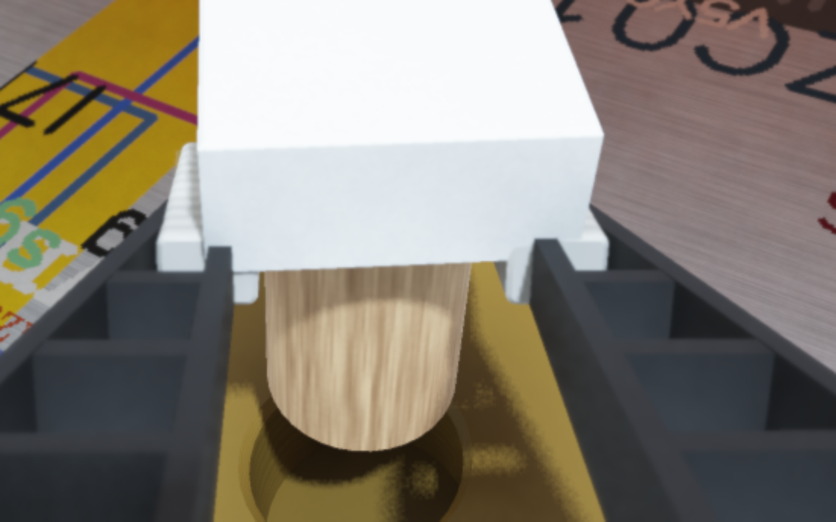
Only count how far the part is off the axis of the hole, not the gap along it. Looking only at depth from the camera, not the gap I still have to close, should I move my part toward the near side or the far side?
Toward the near side.

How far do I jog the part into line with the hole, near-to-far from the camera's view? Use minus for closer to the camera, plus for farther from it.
-4.9 mm

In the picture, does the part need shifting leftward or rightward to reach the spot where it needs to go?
It needs shifting leftward.

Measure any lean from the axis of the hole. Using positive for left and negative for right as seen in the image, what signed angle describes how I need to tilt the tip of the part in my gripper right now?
-8°

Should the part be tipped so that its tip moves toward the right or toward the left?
Its tip should move toward the right.

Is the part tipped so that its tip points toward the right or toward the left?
Its tip points toward the left.
